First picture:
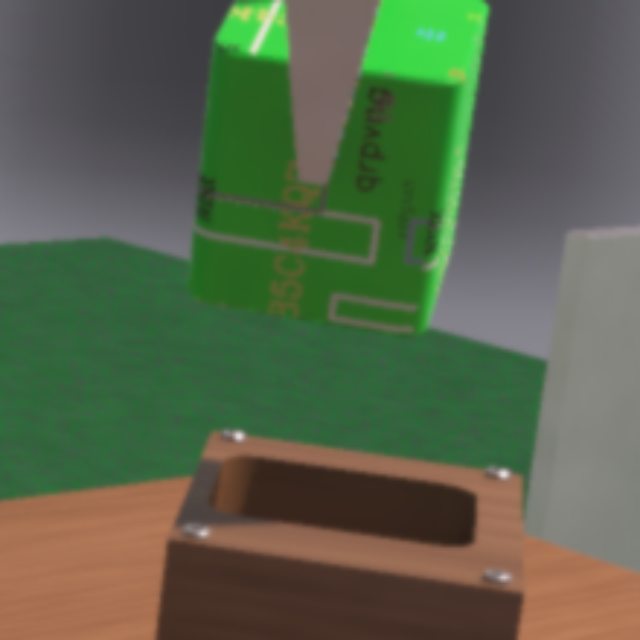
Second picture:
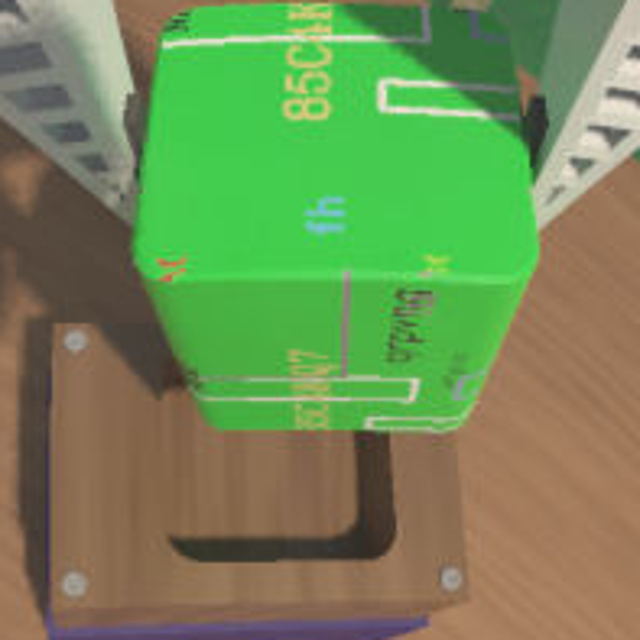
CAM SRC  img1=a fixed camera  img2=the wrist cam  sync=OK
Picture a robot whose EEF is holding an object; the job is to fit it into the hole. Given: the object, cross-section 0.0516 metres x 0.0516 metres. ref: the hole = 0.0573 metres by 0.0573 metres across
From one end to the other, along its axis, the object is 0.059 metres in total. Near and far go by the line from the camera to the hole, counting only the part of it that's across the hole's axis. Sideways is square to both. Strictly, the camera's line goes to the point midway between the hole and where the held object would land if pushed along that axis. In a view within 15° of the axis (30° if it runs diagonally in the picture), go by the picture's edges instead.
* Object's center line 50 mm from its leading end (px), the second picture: (335, 159)
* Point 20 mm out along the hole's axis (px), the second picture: (300, 419)
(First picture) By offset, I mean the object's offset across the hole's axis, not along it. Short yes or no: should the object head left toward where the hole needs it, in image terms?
No
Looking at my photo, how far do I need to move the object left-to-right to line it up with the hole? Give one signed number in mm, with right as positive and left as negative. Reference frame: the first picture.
+12 mm
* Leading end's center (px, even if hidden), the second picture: (334, 310)
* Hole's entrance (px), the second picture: (280, 448)
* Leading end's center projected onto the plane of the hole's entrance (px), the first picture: (291, 491)
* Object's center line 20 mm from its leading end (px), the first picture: (330, 189)
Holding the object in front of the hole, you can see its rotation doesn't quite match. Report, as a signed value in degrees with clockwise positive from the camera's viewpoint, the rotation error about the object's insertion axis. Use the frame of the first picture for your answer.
+4 degrees
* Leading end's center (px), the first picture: (320, 270)
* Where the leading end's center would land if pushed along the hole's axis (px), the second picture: (277, 404)
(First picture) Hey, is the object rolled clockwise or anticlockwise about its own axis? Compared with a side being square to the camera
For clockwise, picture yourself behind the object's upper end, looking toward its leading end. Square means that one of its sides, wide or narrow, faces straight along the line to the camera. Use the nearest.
Clockwise
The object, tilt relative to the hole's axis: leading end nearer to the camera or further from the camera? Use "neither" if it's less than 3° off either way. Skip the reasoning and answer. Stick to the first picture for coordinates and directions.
Further
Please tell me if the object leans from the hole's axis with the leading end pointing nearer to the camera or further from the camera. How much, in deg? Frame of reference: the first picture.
Further, 16°
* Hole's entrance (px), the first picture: (344, 499)
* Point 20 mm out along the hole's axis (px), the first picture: (356, 412)
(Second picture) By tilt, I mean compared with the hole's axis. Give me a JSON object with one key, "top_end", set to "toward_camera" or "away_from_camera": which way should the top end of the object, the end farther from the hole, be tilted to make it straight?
{"top_end": "away_from_camera"}
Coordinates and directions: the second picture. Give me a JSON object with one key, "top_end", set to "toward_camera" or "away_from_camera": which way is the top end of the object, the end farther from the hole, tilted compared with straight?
{"top_end": "toward_camera"}
